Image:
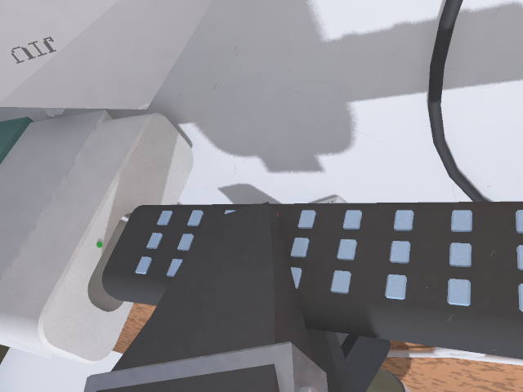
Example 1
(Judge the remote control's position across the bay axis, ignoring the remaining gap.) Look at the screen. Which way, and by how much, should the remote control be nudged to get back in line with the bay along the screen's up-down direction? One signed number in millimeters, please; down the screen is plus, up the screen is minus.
+3.4 mm
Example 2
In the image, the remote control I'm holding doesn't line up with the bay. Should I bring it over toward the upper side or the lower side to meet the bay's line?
lower
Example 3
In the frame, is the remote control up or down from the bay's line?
It's up from the line in the frame.
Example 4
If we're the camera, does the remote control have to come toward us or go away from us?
toward us
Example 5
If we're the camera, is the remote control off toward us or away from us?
away from us
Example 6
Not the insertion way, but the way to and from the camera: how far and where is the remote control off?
1.6 mm too far from the camera
